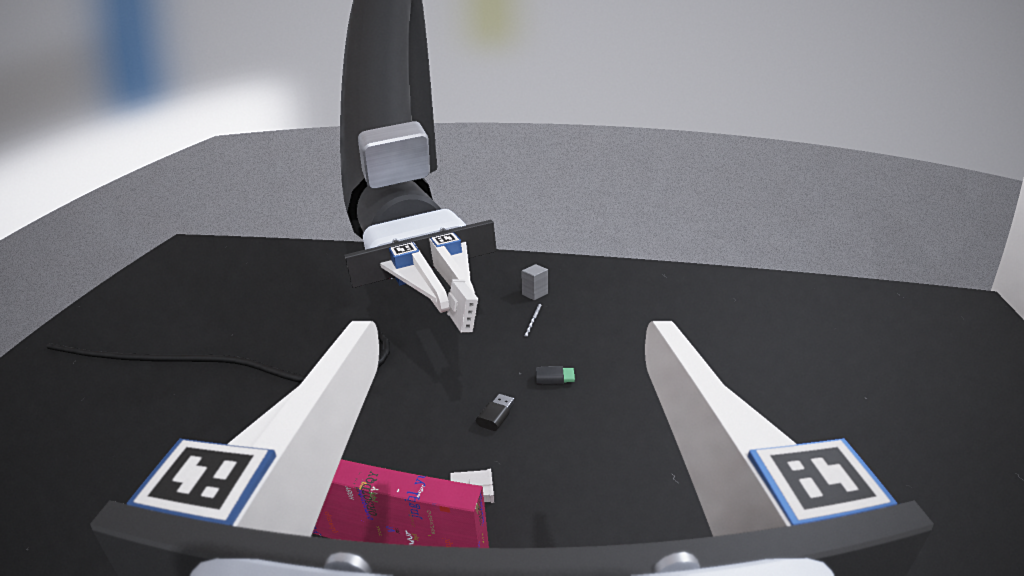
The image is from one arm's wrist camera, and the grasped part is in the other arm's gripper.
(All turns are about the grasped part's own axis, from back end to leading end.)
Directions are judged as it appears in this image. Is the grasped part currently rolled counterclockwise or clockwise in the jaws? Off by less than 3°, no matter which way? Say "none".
Clockwise
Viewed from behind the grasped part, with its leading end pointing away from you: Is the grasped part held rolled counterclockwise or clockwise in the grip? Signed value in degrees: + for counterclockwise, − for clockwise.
17
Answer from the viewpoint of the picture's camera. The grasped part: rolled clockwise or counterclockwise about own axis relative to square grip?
Clockwise
